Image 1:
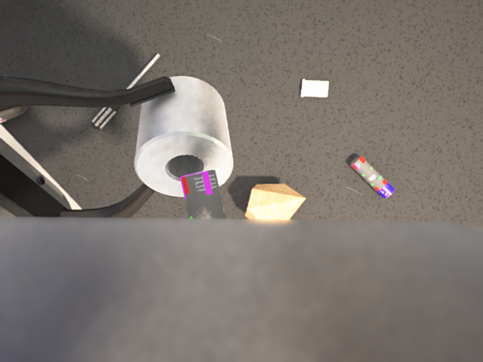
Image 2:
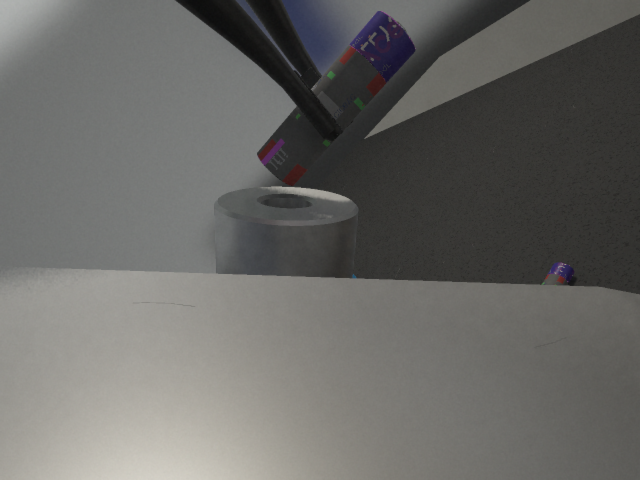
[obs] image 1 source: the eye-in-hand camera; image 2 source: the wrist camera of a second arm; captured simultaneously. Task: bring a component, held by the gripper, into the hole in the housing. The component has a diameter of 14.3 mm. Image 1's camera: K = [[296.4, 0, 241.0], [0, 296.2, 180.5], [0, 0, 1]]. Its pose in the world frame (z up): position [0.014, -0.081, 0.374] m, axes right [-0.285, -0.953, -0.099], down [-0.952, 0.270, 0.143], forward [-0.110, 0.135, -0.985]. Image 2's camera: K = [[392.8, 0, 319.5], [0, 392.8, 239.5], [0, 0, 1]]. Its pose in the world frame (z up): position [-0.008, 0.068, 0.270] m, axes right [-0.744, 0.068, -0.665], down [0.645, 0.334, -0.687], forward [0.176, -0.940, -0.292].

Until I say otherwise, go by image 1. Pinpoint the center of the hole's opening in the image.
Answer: (186, 169)
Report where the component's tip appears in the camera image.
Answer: (197, 173)
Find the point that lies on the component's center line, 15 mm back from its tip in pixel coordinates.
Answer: (205, 210)
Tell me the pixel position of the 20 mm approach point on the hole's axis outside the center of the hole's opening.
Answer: (187, 208)
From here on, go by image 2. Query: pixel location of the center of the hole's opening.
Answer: (287, 200)
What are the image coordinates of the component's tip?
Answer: (275, 169)
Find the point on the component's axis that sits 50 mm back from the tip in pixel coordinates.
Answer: (397, 31)
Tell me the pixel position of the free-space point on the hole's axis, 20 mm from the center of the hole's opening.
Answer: (289, 128)
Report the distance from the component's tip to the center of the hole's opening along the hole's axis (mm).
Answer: 7.6 mm
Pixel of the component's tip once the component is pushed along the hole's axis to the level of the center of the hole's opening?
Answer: (274, 194)
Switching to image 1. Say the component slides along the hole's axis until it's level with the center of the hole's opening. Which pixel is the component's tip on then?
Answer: (196, 159)
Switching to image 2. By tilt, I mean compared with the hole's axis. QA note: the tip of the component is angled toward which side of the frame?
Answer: Left
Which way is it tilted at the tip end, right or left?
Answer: left
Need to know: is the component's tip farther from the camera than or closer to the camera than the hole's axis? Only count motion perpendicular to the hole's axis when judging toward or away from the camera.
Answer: Farther
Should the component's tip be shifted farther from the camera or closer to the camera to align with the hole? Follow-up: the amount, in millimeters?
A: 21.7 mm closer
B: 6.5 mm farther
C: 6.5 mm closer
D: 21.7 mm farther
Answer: C
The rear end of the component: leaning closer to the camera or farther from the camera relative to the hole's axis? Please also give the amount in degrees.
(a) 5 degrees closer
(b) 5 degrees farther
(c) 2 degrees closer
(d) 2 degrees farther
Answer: a
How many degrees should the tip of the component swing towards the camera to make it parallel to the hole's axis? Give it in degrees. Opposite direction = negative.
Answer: +5
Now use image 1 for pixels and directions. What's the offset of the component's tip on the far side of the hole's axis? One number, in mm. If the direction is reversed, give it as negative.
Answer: -6.0
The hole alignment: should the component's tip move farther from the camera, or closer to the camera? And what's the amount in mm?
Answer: Farther, 6.0 mm
